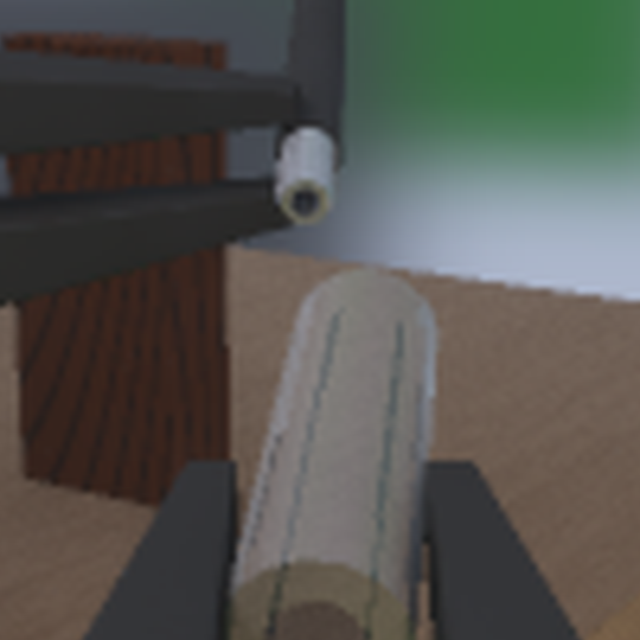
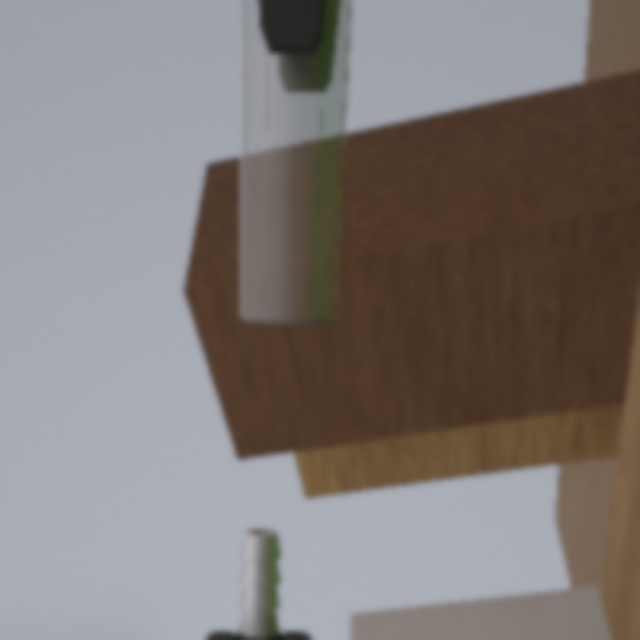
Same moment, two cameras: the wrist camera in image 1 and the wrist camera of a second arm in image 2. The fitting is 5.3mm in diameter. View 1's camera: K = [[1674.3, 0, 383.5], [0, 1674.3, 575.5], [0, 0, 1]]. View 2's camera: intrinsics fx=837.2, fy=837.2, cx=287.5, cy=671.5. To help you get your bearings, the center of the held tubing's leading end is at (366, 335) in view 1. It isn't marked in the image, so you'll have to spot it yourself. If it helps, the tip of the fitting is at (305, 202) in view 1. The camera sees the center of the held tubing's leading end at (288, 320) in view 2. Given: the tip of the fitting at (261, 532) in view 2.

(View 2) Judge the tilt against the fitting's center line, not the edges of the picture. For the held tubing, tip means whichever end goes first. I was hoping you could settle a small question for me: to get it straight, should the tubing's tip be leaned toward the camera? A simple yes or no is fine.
Yes
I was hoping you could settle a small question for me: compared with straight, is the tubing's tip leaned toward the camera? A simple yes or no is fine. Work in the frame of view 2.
No
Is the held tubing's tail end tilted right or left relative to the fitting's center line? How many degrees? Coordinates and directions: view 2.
0 deg
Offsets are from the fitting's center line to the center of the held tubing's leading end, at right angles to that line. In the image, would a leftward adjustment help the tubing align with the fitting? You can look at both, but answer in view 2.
Yes
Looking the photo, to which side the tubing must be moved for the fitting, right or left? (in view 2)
Left
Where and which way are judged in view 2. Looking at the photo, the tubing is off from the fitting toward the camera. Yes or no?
No
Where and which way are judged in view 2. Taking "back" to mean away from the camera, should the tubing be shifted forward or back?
forward
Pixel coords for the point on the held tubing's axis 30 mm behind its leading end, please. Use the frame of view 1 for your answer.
(333, 538)
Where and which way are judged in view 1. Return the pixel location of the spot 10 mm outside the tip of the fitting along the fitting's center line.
(302, 243)
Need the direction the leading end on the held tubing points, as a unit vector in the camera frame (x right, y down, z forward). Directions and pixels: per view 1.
[0.06, -0.53, 0.85]
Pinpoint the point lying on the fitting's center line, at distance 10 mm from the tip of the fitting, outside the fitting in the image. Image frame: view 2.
(262, 447)
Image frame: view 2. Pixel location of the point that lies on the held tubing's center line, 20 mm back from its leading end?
(294, 113)
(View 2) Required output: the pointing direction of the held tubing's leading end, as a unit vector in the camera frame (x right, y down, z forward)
[-0.03, 0.89, 0.46]
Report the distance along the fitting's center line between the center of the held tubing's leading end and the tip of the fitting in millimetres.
23.7 mm
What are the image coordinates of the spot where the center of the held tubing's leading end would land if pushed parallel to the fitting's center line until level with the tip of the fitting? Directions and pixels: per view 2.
(282, 523)
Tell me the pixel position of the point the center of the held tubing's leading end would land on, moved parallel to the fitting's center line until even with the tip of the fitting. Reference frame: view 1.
(364, 225)
